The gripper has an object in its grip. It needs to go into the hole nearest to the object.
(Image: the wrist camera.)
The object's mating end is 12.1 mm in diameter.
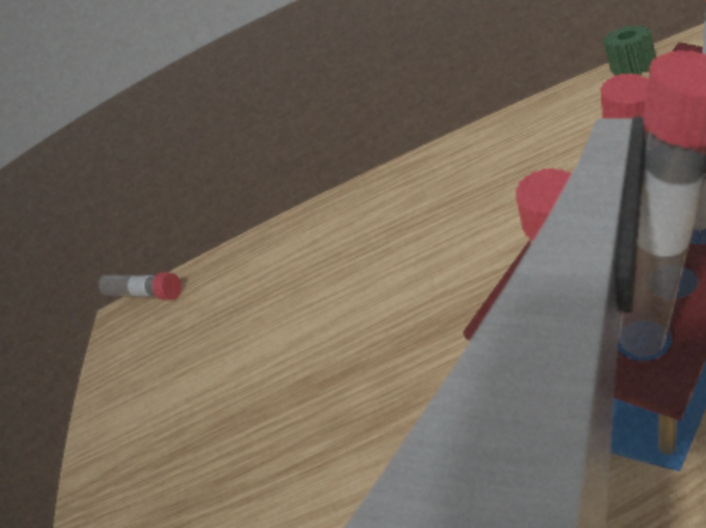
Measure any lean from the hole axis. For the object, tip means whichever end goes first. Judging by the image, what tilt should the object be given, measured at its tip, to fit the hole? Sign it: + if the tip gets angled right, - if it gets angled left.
8°

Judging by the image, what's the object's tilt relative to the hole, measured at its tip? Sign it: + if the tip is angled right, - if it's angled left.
-8°

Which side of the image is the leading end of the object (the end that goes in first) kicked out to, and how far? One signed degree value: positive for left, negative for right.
8°

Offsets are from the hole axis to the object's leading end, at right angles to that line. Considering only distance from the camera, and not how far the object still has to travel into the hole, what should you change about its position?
Move it farther from the camera
